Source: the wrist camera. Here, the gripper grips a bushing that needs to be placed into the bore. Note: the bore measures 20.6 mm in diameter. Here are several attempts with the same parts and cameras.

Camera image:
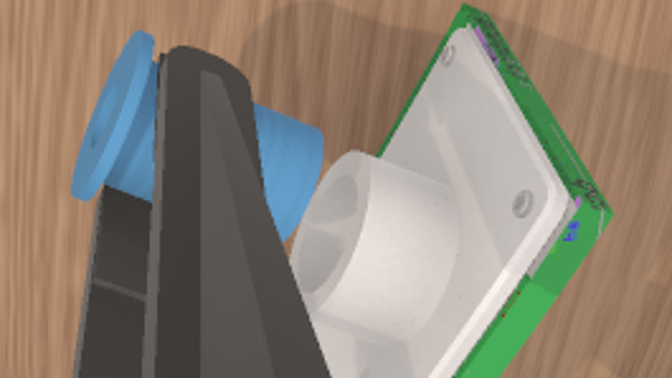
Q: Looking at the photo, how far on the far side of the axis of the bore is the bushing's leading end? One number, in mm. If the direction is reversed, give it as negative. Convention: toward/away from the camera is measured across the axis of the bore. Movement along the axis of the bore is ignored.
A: -2.8
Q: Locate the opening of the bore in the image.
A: [326, 233]
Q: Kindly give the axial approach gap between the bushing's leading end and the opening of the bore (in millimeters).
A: 9.1

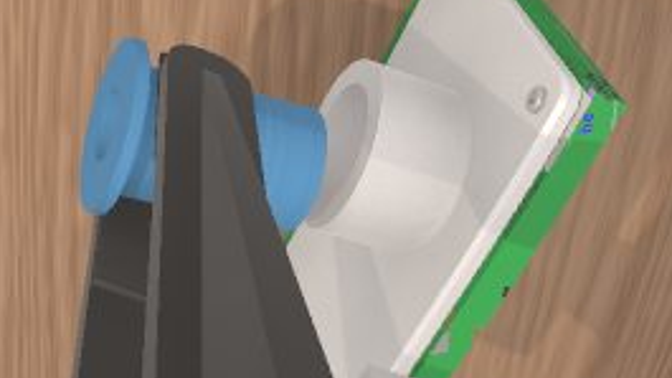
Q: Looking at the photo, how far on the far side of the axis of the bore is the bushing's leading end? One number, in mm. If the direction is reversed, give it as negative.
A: -1.9
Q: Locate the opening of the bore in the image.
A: [337, 143]
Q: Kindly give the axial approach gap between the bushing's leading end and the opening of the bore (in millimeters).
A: 5.8

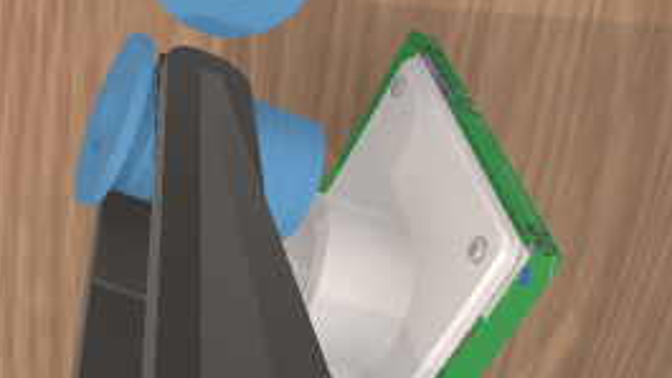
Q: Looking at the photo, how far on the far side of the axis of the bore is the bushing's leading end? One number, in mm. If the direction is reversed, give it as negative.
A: -9.4
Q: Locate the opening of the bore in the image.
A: [285, 271]
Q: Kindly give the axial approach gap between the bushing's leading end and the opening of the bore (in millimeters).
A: 7.3

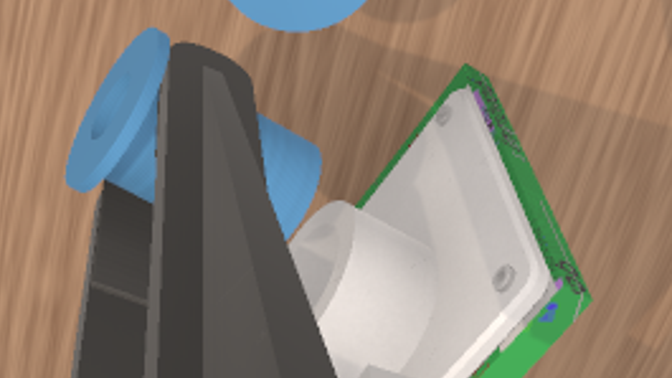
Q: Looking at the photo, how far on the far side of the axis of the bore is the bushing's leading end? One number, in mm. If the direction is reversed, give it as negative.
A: -0.9
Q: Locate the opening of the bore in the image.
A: [302, 279]
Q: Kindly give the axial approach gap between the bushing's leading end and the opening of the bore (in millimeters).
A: 9.8
